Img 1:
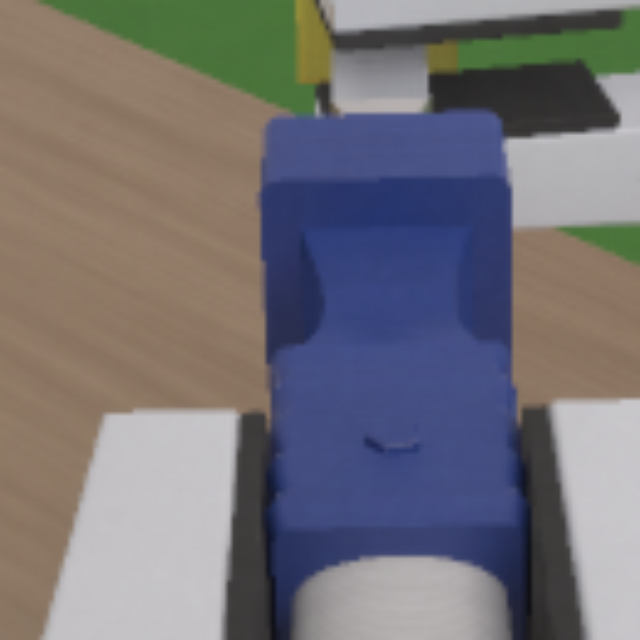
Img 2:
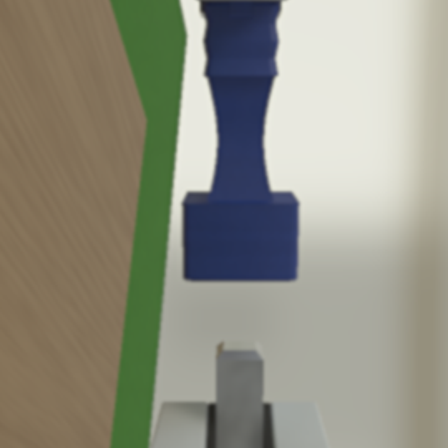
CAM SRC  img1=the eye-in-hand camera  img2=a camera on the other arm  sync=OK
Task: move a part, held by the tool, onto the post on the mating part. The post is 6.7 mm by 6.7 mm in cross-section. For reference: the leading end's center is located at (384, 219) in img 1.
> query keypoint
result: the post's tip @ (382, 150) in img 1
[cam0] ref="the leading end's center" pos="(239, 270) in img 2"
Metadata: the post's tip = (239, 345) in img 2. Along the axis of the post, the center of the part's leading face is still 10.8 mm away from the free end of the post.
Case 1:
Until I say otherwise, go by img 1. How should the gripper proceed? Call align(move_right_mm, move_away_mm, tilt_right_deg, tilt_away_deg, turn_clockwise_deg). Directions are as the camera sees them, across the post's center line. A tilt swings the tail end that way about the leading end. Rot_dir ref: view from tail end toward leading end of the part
align(0.0, 0.0, 0, 0, 0)
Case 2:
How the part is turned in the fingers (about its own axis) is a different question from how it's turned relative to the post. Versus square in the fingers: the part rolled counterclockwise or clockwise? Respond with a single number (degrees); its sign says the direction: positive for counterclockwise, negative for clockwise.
0
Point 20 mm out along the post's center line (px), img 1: (387, 284)
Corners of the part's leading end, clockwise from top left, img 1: (263, 114), (501, 108), (501, 318), (273, 324)
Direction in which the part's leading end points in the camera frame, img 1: [-0.01, -0.44, 0.90]
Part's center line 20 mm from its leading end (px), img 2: (240, 118)
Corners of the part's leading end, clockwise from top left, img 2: (188, 259), (290, 259), (298, 282), (182, 282)
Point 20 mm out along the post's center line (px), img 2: (240, 203)
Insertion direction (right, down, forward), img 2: [0.00, 0.95, 0.32]
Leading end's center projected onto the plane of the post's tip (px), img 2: (239, 345)
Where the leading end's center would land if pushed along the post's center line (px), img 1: (382, 150)
